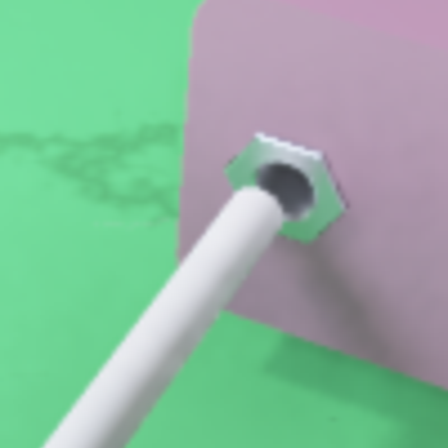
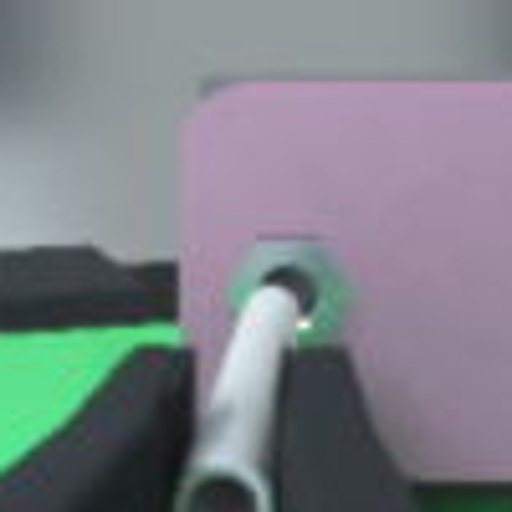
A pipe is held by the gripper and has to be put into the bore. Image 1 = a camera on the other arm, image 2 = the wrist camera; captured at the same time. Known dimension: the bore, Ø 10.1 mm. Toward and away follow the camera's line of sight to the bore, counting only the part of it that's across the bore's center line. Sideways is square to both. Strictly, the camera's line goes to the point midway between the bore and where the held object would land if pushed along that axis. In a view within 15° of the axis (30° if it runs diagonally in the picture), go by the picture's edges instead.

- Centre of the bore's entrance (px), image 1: (283, 191)
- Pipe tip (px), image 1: (257, 211)
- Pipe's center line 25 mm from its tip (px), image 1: (192, 301)
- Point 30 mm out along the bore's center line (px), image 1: (205, 301)
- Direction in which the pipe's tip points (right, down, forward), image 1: [0.43, -0.48, 0.76]
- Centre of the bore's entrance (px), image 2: (288, 296)
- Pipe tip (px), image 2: (272, 314)
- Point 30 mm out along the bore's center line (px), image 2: (281, 333)
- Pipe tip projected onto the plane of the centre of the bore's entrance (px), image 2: (273, 309)
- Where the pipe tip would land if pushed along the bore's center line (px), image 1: (267, 197)
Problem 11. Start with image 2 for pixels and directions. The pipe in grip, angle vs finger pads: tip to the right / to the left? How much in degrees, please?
0°
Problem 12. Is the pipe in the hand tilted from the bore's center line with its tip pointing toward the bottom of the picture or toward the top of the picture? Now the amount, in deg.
Down, 1°
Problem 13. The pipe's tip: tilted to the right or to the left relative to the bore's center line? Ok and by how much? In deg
0°
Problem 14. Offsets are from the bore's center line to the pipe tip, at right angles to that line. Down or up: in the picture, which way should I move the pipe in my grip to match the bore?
up
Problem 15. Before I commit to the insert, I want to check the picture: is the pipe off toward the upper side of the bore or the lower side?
It's off toward the lower side in the picture.
